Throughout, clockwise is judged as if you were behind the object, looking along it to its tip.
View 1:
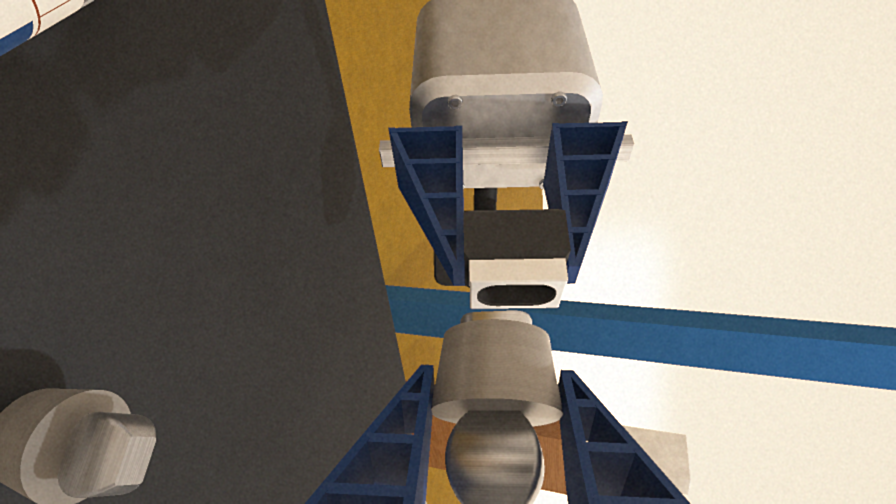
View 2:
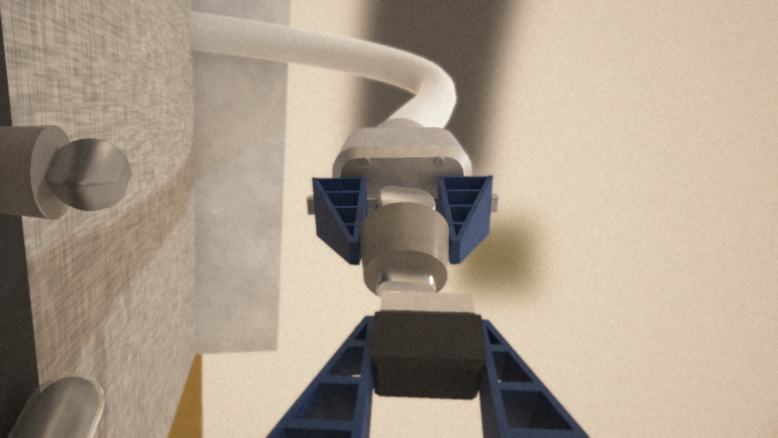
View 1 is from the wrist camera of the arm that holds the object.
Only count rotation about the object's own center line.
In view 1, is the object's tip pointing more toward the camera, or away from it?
Away
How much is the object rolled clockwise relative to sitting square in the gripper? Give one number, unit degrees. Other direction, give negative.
-10
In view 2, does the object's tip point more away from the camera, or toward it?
Toward
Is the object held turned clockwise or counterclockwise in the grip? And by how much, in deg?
10° counterclockwise
